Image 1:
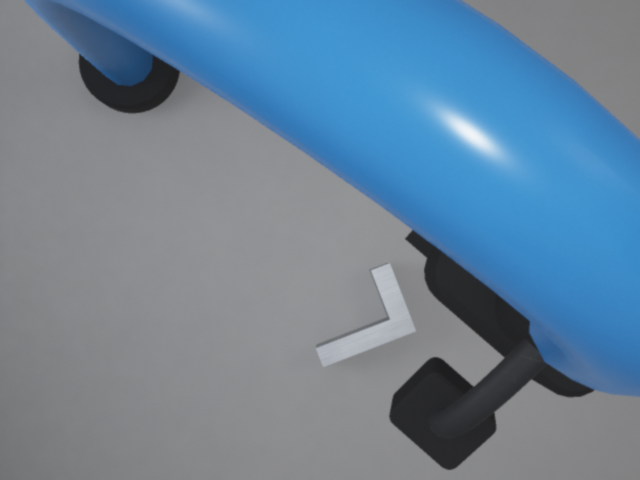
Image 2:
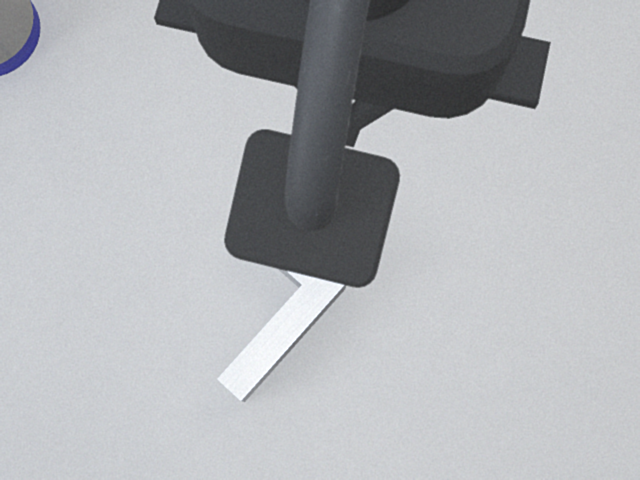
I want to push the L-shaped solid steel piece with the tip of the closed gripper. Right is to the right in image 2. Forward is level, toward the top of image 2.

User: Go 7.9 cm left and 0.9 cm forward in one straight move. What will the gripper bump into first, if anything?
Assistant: Nothing
